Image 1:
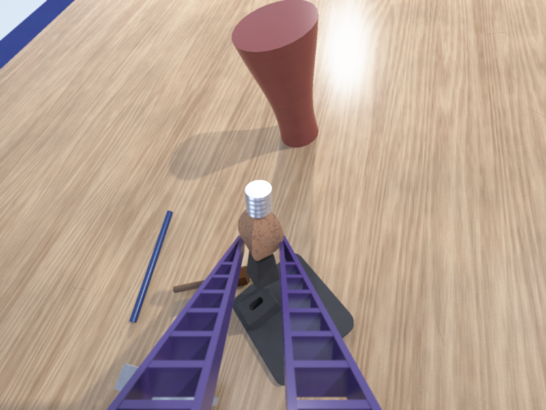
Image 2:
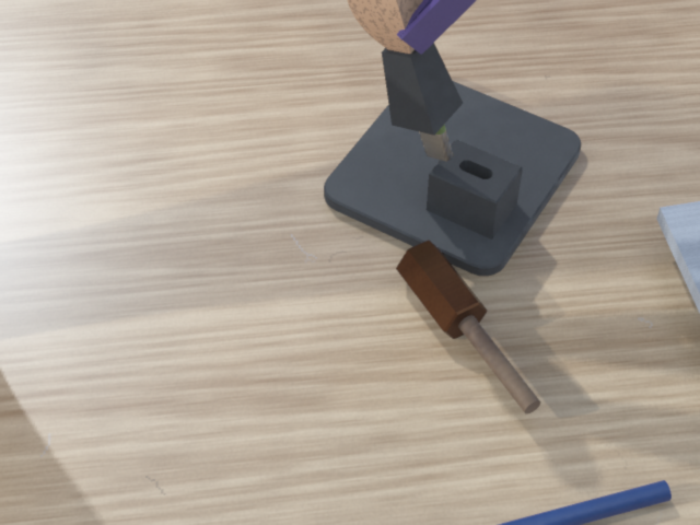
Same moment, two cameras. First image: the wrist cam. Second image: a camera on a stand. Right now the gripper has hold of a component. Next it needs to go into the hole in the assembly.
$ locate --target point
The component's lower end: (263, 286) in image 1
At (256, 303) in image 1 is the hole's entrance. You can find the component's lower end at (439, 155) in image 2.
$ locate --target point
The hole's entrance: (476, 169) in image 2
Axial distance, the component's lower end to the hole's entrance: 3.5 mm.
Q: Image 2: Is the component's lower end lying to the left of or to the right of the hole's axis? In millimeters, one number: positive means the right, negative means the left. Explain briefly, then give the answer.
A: Leading end at (439, 155), hole at (476, 169)
Gap along the axis ≈ 3.5 mm
Pushed straight in, it lands at (439, 165)
Its miss has a component of 37.4 px to the left
Scale that way ≈ 3.98 px/mm
Offset = 37.4 / 3.98 = 9.4 mm
So: -9.4
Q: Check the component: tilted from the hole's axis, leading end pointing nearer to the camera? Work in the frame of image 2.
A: Yes
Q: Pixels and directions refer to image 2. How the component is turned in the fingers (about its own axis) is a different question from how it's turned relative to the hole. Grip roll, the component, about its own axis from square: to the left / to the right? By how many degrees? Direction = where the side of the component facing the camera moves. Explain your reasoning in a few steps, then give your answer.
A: Across its leading end, its midline runs from (427, 152) to (452, 158)
Square in the fingers, that would run from (433, 148) to (446, 163)
So it's rolled about 30° to the right
So: Right, 30 degrees
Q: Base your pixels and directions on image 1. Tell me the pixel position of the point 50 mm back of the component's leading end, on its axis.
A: (260, 231)
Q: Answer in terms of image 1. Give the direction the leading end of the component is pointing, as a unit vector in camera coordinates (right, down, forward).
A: [0.00, 0.68, 0.74]
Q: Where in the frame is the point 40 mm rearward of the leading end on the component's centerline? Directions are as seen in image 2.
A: (399, 23)
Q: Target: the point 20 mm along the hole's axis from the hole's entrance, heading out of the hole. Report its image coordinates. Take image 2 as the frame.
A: (482, 113)
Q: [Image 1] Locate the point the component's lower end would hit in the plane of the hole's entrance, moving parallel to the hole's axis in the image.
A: (265, 288)
